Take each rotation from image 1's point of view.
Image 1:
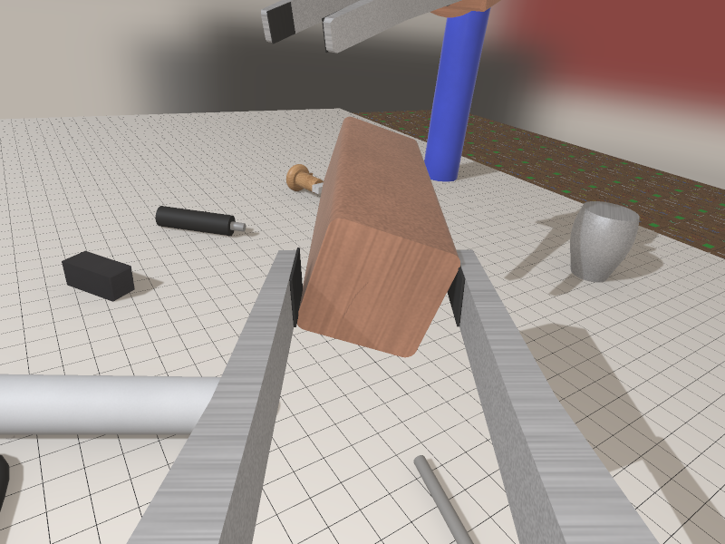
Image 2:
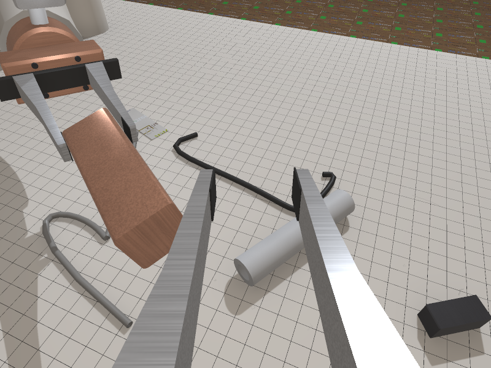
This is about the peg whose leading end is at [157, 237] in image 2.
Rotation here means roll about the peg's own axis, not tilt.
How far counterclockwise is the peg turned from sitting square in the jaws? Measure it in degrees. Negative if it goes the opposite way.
-20

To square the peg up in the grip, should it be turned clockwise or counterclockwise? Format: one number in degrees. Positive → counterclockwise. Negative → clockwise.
20
